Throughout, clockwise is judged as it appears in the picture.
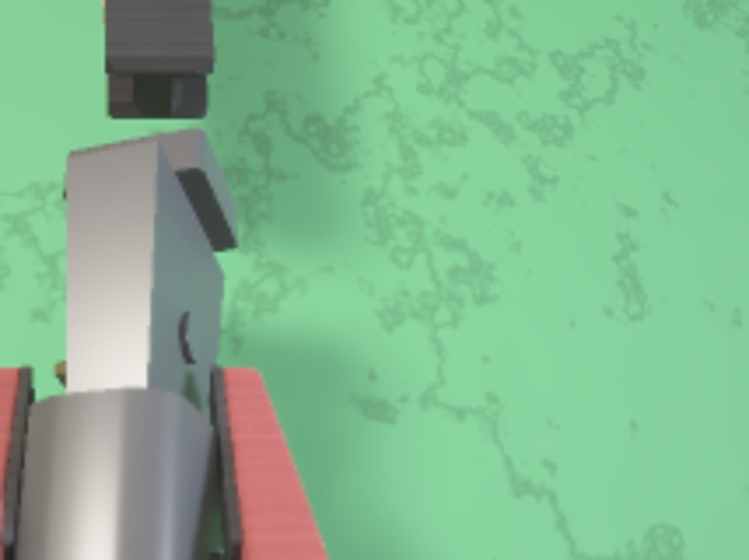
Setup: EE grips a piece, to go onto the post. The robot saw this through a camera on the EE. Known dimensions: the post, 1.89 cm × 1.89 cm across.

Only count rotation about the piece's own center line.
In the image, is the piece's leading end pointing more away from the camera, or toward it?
away
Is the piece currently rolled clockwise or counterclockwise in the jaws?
counterclockwise
